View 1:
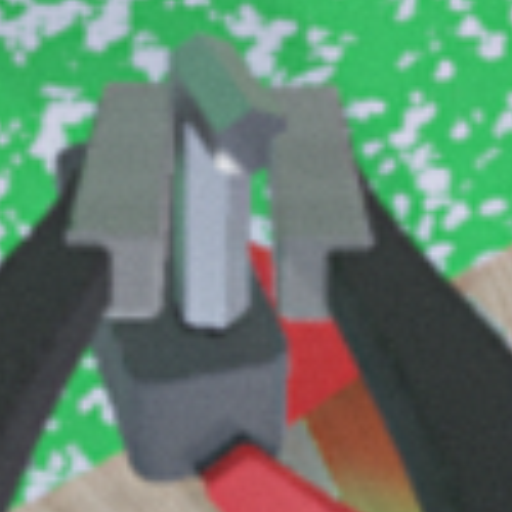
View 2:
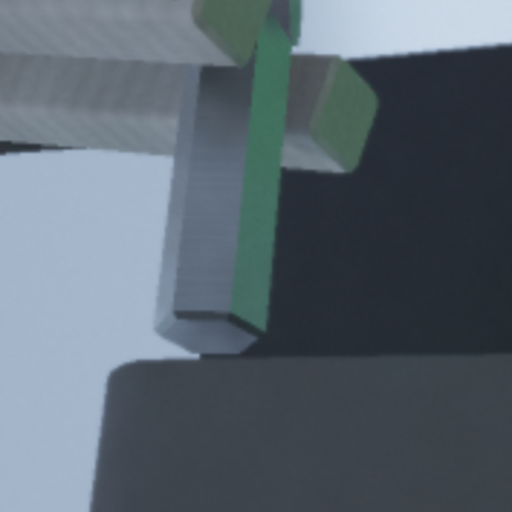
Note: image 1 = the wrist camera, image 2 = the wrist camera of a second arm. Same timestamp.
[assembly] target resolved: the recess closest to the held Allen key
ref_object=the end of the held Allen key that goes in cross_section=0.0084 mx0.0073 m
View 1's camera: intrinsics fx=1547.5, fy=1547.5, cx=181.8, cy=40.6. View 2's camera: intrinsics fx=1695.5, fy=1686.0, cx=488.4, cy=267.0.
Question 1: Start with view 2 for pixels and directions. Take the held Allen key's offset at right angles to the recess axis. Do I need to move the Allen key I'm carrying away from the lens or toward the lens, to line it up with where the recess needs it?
I need to move it toward the lens.

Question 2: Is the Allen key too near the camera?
No

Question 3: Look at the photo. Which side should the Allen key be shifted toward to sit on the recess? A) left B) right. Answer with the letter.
B

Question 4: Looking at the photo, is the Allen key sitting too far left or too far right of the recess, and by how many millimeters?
Too far left, 4.5 mm

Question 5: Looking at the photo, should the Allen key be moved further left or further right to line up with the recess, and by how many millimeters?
Further right, 4.5 mm
